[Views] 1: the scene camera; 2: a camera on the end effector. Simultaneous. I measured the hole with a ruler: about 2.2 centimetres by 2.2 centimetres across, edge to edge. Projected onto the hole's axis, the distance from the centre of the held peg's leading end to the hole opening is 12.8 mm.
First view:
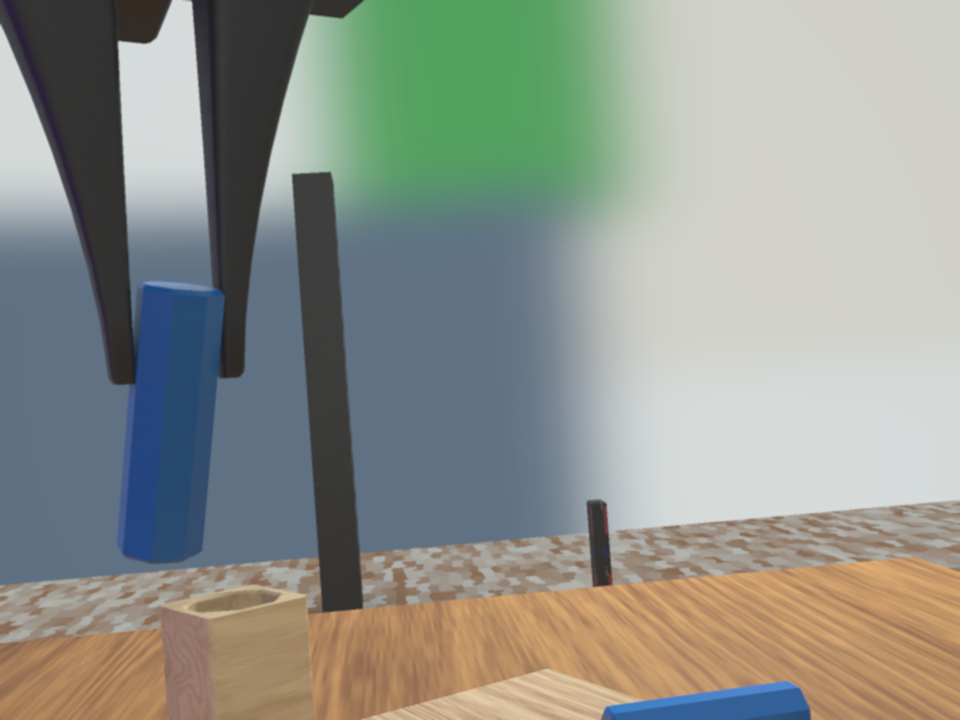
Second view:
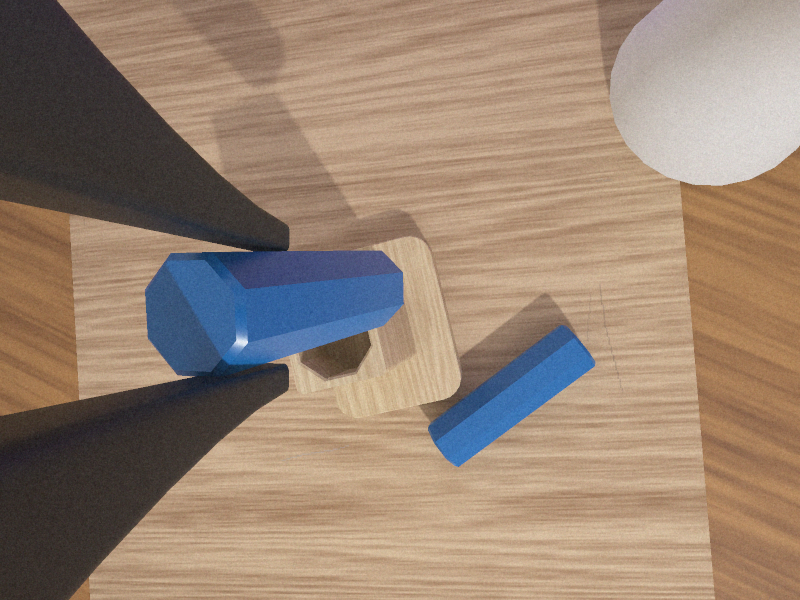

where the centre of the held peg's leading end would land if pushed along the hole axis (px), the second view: (379, 289)

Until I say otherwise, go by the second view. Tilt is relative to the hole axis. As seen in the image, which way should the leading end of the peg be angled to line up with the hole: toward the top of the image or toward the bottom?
bottom
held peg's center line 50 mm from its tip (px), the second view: (260, 304)
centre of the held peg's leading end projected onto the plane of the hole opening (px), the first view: (162, 601)

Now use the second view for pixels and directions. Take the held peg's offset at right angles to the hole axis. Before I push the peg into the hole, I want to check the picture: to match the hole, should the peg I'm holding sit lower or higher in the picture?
lower

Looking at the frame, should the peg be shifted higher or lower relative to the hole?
Lower
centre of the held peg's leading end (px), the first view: (159, 551)
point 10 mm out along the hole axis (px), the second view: (321, 340)

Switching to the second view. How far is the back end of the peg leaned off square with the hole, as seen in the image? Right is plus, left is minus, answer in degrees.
-12°
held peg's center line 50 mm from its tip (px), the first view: (175, 361)
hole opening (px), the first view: (233, 600)
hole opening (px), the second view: (331, 338)
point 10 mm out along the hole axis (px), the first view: (230, 561)
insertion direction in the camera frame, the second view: [0.16, 0.02, 0.99]
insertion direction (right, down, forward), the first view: [0.07, 1.00, -0.01]
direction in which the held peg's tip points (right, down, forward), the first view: [-0.12, 0.98, 0.13]
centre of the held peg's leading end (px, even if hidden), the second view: (370, 287)

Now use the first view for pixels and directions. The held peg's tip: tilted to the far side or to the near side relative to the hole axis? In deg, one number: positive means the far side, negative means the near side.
11
